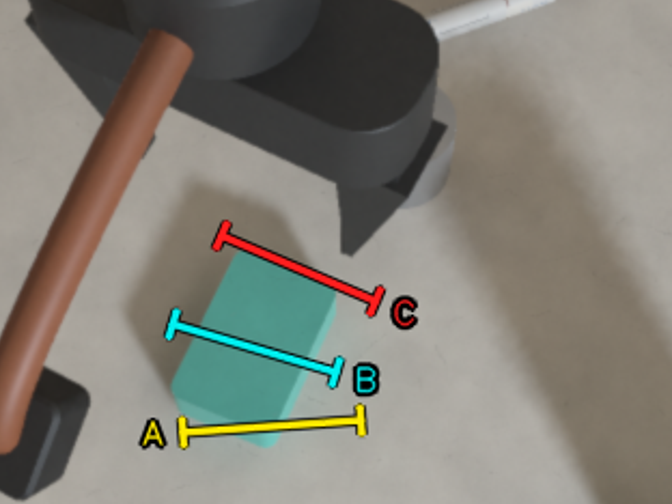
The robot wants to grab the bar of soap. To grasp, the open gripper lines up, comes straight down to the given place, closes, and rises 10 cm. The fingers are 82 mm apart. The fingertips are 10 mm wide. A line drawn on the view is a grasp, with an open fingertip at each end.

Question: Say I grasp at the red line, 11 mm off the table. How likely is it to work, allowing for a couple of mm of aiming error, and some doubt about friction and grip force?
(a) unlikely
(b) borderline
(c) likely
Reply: a
